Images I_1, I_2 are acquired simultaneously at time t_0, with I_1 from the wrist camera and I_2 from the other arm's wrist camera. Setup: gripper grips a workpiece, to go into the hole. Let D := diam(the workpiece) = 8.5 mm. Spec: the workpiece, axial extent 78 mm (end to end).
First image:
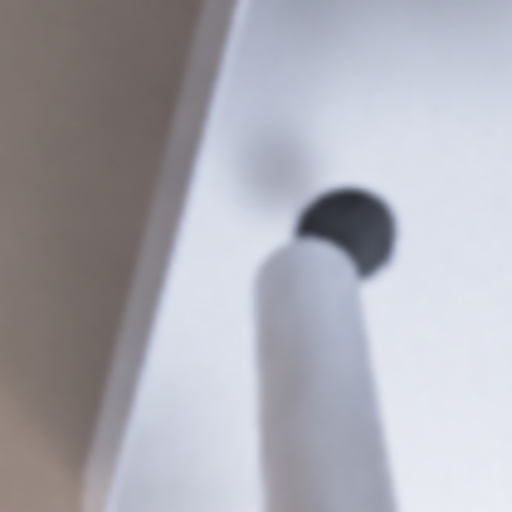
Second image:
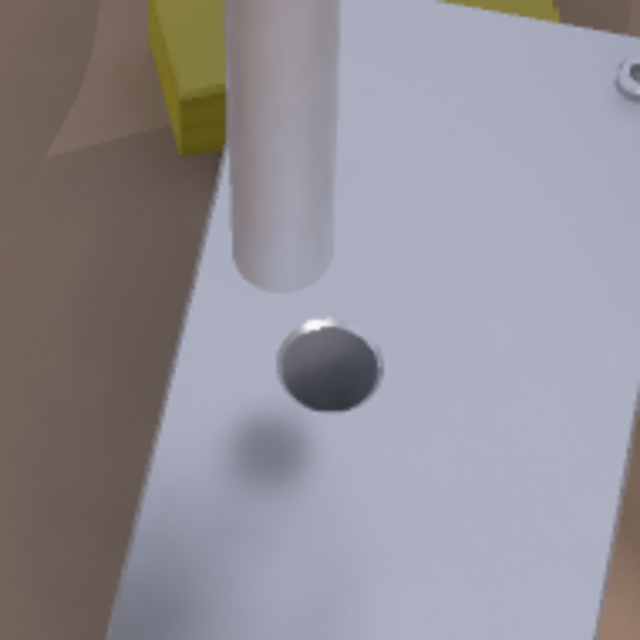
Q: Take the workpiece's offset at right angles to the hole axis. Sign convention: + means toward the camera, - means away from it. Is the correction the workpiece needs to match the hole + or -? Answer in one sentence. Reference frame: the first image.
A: The correction is -.

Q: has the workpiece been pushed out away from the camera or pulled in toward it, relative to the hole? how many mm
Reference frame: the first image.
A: pulled in toward the camera, 2.4 mm

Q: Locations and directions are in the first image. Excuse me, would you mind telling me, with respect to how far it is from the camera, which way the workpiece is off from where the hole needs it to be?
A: Too near the camera

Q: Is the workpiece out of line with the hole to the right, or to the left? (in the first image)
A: left

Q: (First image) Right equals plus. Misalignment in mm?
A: -4.3 mm

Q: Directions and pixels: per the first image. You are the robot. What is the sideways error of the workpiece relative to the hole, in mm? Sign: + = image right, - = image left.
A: -4.3 mm

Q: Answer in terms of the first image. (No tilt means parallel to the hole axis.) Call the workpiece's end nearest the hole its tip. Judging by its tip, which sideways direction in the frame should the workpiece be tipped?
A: Left
